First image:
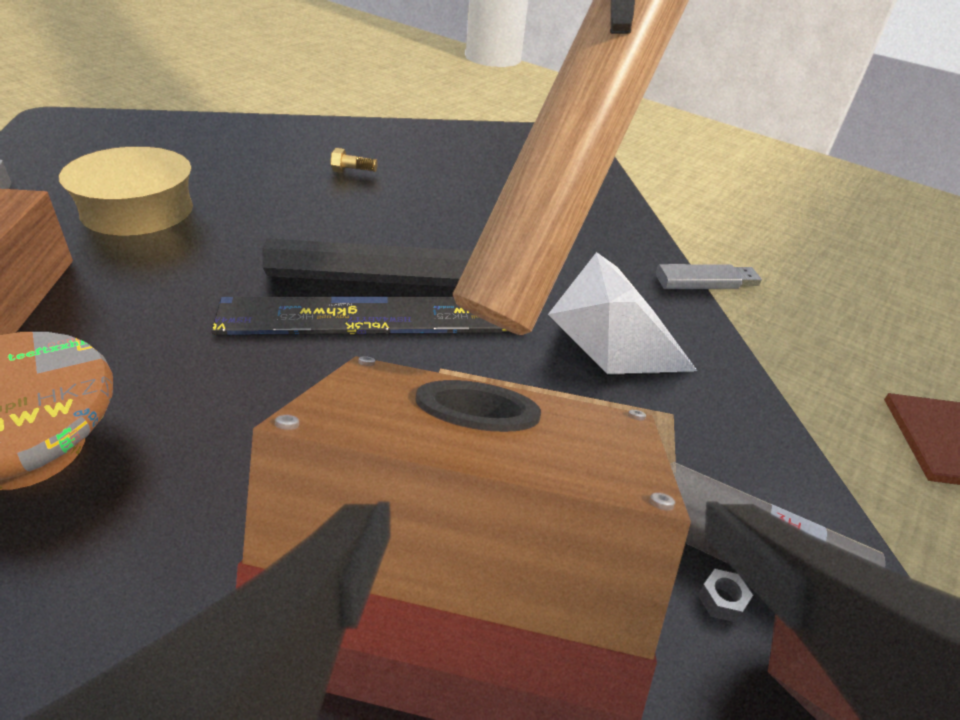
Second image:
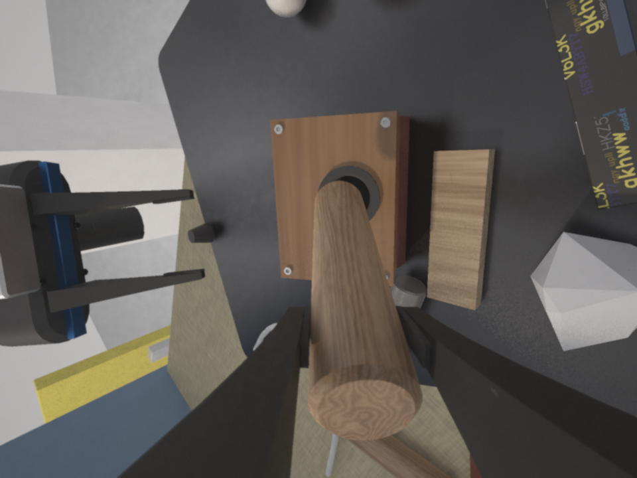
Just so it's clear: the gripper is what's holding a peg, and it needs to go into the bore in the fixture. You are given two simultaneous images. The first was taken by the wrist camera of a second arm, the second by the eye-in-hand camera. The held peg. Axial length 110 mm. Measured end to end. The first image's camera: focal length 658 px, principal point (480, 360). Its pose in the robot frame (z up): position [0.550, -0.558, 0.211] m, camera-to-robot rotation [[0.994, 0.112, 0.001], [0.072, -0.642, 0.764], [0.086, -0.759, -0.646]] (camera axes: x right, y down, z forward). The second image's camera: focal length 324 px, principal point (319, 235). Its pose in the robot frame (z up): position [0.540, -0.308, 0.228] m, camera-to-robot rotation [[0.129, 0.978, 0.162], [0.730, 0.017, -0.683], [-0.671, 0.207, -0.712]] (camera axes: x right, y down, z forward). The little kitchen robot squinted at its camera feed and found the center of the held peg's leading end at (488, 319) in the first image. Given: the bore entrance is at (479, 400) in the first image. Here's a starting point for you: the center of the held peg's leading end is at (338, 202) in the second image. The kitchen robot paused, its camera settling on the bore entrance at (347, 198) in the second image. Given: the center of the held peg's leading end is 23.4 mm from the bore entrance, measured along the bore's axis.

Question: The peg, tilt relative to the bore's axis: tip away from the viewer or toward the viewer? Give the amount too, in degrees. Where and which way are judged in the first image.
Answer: 15° toward
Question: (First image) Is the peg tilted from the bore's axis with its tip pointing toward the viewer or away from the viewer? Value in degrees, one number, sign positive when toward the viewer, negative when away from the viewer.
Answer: 15
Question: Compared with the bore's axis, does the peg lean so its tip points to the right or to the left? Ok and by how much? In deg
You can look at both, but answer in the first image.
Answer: 16° left
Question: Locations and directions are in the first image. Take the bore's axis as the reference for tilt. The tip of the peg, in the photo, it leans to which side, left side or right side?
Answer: left
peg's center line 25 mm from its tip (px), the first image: (527, 237)
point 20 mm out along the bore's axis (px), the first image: (490, 332)
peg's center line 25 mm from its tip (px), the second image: (341, 224)
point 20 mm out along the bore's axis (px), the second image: (339, 203)
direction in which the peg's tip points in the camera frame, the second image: [0.00, -0.48, 0.88]
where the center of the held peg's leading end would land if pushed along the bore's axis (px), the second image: (347, 196)
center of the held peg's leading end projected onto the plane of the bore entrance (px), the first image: (475, 399)
